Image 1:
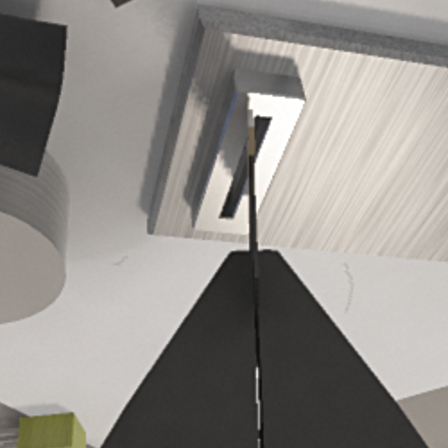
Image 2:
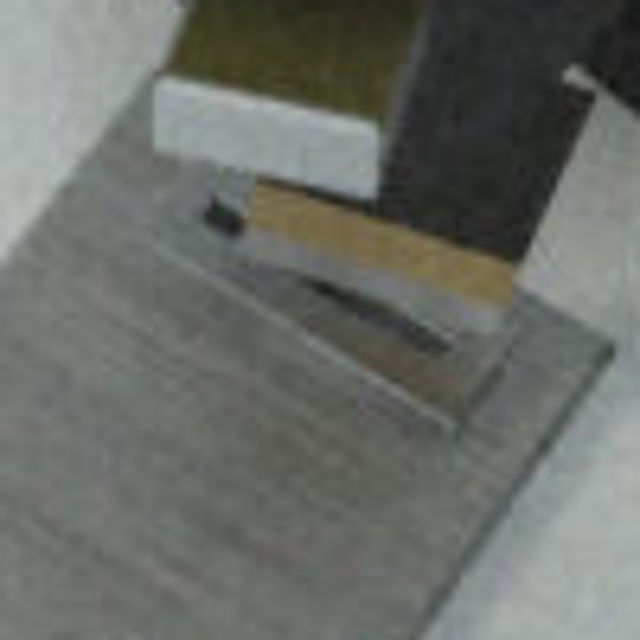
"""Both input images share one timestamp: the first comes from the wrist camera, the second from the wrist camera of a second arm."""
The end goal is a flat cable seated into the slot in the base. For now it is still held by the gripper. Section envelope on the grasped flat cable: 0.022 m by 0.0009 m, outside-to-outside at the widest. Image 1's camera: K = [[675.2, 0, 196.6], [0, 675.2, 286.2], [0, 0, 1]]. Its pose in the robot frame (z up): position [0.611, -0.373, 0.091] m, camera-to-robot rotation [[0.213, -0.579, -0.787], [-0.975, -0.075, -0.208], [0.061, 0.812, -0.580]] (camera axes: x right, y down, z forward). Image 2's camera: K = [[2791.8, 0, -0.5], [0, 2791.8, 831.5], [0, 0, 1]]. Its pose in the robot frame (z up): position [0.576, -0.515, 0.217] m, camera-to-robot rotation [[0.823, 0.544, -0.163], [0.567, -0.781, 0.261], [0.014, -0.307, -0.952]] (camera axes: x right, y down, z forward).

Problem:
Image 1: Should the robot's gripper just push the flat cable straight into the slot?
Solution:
No. Tilt the flat cable's back end 5 deg right and 3 deg farther from the camera, pivoting on its leading end. Roll it 16 deg clockwise, as seen from its back end. Shift the flat cable 1 mm left and 3 mm farther from the camera. Then guide it straight in.
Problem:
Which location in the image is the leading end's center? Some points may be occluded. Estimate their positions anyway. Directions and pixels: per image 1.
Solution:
(250, 164)
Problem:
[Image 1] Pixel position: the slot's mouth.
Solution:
(243, 171)
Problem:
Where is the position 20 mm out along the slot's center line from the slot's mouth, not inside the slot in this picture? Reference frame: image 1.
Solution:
(257, 267)
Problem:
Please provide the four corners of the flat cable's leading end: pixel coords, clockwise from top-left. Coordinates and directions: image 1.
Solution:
(247, 109), (253, 109), (253, 211), (248, 211)
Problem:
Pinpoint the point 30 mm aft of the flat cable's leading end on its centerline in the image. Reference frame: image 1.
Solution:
(255, 317)
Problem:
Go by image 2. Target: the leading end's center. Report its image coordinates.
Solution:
(365, 290)
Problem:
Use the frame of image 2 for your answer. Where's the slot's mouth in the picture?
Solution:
(327, 279)
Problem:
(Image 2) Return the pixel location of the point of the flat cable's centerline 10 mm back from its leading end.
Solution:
(390, 220)
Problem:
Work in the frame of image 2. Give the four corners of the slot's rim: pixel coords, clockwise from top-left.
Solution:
(217, 198), (453, 341), (439, 362), (203, 218)
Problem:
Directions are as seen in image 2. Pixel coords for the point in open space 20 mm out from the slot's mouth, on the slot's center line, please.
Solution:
(360, 150)
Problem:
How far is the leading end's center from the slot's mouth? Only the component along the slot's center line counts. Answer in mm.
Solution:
2 mm
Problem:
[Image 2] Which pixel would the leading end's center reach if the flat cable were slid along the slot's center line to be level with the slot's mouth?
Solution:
(362, 301)
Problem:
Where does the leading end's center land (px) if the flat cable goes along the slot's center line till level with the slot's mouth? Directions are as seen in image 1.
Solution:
(249, 156)
